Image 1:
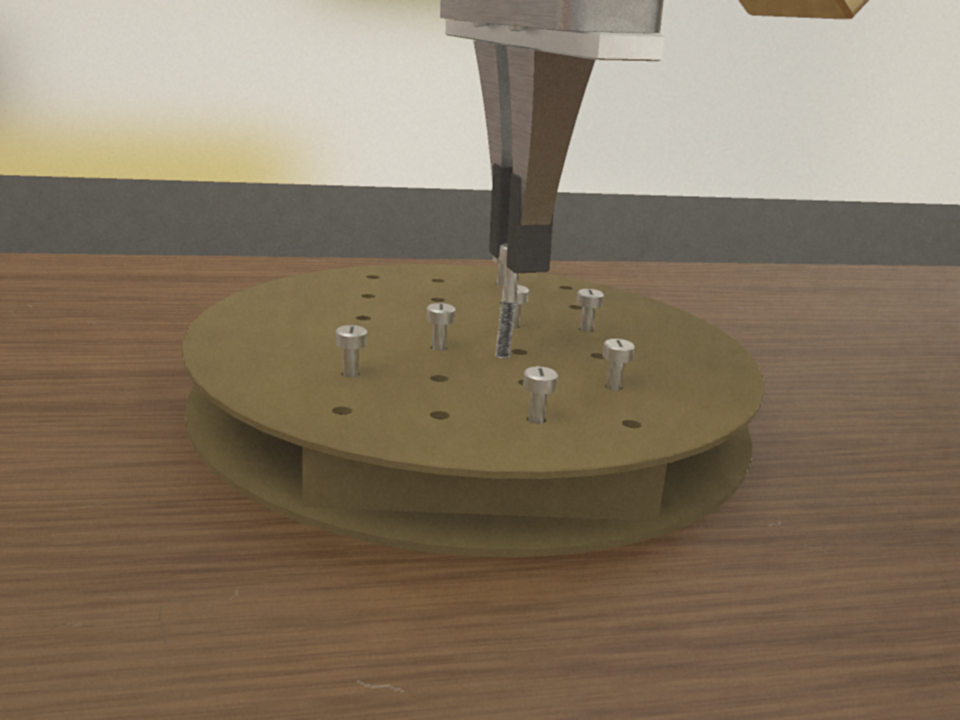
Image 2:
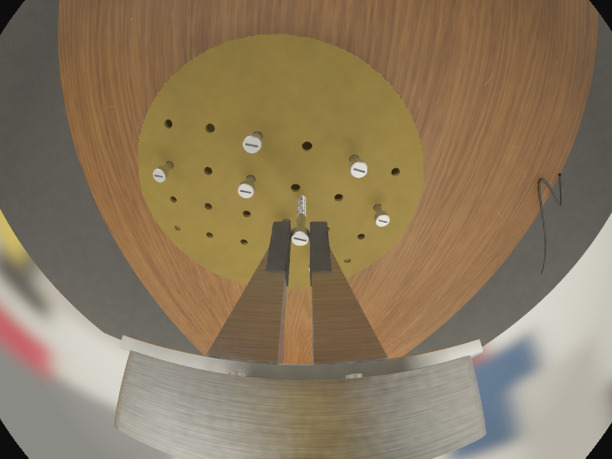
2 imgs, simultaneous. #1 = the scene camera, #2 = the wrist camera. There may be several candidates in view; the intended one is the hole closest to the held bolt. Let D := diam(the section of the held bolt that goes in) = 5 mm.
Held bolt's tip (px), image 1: (502, 356)
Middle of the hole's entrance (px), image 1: (519, 351)
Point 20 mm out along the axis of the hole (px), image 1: (524, 296)
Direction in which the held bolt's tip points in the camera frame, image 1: [-0.10, 0.94, 0.34]
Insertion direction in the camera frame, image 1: [-0.07, 0.93, 0.36]
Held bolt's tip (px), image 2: (302, 198)
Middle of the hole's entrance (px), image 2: (295, 187)
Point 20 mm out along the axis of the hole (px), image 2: (294, 207)
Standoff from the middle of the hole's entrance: 0 mm
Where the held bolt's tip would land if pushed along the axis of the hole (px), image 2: (302, 198)
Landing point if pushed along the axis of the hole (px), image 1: (502, 356)

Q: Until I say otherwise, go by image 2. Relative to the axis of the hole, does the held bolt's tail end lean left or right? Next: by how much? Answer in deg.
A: Left, 0.6°

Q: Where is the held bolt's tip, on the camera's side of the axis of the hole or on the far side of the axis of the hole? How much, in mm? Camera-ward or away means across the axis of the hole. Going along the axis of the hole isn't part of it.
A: Far side, 7 mm

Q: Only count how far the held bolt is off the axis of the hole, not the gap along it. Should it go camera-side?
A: Yes.

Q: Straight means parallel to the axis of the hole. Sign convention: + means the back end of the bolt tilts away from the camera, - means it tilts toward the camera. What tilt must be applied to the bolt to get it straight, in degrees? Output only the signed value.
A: +1.9

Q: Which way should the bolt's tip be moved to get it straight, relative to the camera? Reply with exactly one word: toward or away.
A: toward

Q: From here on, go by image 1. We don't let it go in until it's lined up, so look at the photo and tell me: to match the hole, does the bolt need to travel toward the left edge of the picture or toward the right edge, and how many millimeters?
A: Toward the right edge, 6 mm

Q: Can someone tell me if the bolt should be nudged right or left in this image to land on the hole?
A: It should be nudged right.
